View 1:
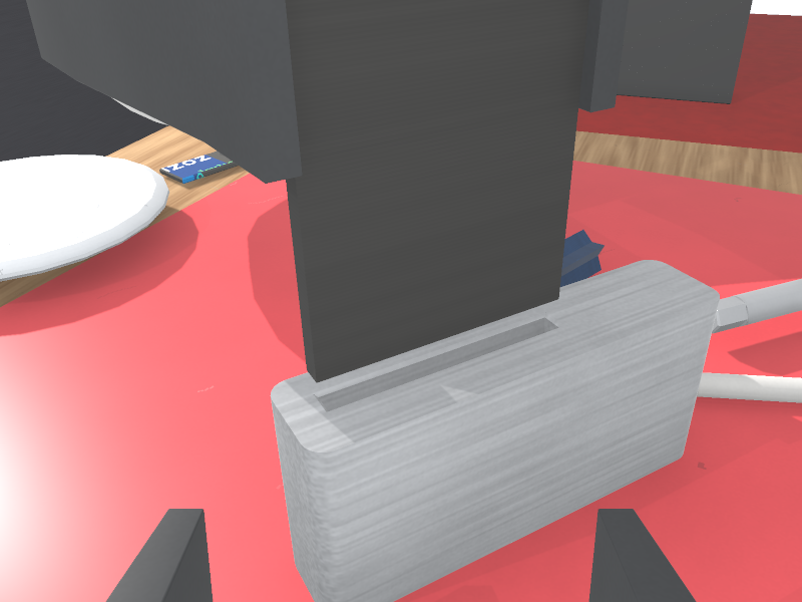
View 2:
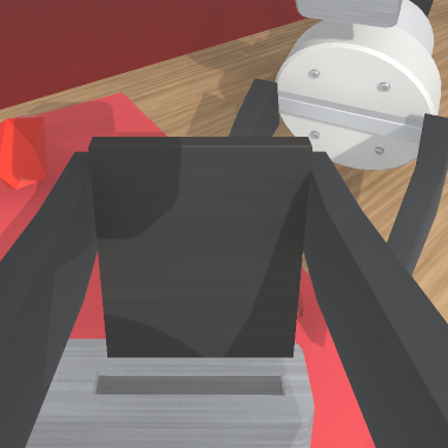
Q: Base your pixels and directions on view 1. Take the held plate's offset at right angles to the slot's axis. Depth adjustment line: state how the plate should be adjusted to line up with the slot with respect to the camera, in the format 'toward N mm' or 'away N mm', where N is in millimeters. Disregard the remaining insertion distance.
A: away 4.0 mm
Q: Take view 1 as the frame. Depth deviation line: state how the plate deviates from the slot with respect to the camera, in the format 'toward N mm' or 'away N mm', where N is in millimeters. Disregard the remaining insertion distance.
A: toward 4.0 mm
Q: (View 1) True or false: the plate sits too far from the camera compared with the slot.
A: False
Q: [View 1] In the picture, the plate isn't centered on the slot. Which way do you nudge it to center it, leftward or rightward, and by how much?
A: Rightward, 0.9 mm
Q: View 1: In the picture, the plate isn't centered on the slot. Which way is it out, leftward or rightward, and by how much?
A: Leftward, 0.9 mm
